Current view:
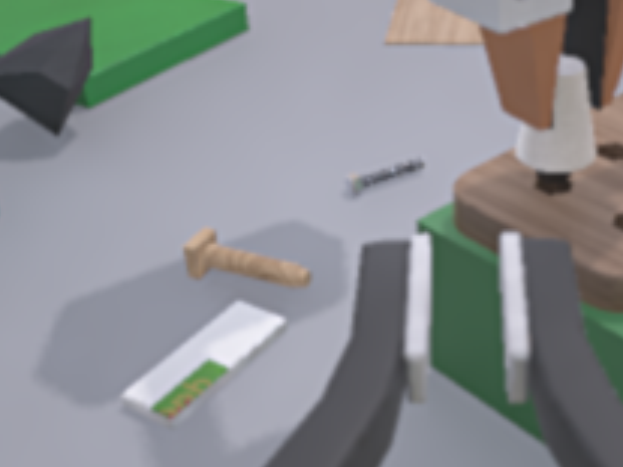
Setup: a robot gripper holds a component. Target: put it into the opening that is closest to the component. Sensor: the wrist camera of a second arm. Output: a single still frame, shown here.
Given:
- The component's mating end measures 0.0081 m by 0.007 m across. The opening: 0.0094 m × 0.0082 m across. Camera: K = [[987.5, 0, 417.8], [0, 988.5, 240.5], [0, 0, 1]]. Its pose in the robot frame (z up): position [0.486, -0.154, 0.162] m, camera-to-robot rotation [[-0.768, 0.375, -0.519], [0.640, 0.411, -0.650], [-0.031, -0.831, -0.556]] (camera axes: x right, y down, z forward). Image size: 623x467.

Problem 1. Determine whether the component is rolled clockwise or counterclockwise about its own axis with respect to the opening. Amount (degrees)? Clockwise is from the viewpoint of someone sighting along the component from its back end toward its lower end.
Can't tell exactly from this view: somewhere between 13° clockwise and 25° counterclockwise. A closer look or another angle would help.

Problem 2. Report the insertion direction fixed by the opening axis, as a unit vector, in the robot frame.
[0.00, 0.00, -1.00]

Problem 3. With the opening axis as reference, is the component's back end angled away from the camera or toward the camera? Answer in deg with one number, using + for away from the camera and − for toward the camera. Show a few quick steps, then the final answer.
If it were straight, the component would be seen about 60° from end-on
It's seen about 60° from end-on
Its back end leans 60 - 60 = 0°
Answer: 0

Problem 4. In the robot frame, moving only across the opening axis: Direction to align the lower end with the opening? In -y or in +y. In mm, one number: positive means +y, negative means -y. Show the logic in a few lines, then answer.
Move right ≈ -0.1 mm, along [-0.67, 0.74, 0.00]
Move away from the camera ≈ 0.1 mm, along [-0.74, -0.67, 0.00]
y: -0.1 × 0.74 + 0.1 × -0.67 = -0.1 mm
Answer: -0.1

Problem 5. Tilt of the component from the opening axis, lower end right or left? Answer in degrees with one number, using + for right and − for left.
0

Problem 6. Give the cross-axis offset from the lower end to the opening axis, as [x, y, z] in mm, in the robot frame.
[0.0, -0.2, 0.0]

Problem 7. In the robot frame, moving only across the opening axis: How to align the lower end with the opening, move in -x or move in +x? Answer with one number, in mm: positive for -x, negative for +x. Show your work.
Move right ≈ -0.1 mm, along [-0.67, 0.74, 0.00]
Move away from the camera ≈ 0.1 mm, along [-0.74, -0.67, 0.00]
x: -0.1 × -0.67 + 0.1 × -0.74 = 0.0 mm
Answer: 0.0

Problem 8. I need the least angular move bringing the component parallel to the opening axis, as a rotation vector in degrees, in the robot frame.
[0, 0, 0]

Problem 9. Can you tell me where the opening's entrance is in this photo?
x=553, y=185

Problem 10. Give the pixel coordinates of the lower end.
x=554, y=176

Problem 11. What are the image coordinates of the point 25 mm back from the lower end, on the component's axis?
x=559, y=69

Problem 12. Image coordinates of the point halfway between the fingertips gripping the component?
x=556, y=110

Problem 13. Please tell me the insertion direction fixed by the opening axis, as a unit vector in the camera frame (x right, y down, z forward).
[0.03, 0.83, 0.56]

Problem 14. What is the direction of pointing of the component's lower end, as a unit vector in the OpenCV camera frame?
[0.03, 0.83, 0.56]

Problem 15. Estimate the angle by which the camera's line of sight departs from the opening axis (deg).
60°

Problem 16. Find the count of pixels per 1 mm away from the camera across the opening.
2.3

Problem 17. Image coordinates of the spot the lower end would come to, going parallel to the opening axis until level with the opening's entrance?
x=553, y=185

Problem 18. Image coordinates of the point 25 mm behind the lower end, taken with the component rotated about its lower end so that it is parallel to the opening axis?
x=559, y=69

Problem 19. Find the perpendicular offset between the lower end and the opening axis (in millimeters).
0.2 mm
